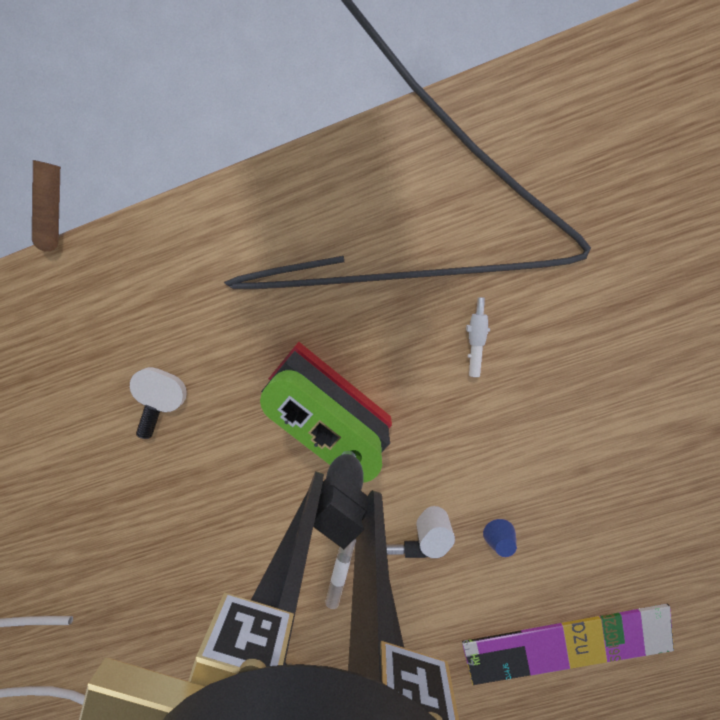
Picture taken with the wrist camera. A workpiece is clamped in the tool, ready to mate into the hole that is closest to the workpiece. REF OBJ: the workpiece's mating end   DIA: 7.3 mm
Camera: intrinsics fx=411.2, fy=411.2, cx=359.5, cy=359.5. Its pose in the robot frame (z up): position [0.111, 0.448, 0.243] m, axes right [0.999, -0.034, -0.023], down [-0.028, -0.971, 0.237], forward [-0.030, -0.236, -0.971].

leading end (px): x=348, y=456
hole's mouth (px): x=353, y=457
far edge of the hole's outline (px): x=353, y=465
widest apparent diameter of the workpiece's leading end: 13 px
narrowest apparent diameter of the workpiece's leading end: 11 px
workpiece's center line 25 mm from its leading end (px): x=343, y=484
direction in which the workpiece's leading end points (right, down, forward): [0.05, -0.27, 0.96]
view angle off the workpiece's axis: 29.3°
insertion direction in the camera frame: [0.02, -0.24, 0.97]
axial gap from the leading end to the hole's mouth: 1 mm
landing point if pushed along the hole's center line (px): x=348, y=455
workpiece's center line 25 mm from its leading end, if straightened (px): x=345, y=483

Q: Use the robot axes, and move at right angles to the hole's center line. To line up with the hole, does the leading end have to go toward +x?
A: yes

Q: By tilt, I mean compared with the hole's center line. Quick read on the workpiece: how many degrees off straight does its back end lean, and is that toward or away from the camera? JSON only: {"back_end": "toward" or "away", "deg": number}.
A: {"back_end": "away", "deg": 2.2}

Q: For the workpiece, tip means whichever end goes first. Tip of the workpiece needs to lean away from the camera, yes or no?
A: Yes

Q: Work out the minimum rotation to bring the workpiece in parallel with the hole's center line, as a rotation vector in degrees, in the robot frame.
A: [-2, 2, 0]

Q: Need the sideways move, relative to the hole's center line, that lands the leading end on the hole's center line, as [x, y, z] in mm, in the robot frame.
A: [2.6, -0.9, 0.0]

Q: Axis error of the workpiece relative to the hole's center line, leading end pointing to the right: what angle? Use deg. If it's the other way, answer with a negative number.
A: +1.4

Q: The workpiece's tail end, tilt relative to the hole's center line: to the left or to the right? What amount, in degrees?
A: left, 1.4°

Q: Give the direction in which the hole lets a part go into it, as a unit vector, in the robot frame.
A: [0.00, 0.00, -1.00]
